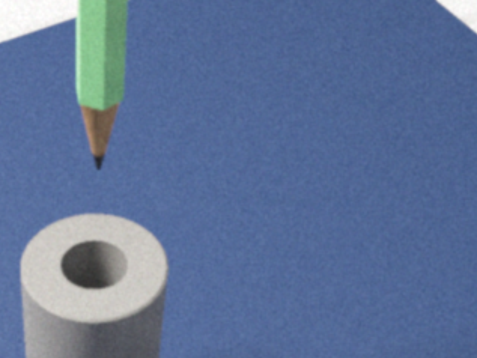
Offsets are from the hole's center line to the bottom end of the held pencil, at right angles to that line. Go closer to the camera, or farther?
Farther.
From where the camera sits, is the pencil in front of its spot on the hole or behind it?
in front
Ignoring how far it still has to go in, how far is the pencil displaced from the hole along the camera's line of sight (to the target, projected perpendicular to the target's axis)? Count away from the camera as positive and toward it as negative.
-1 mm
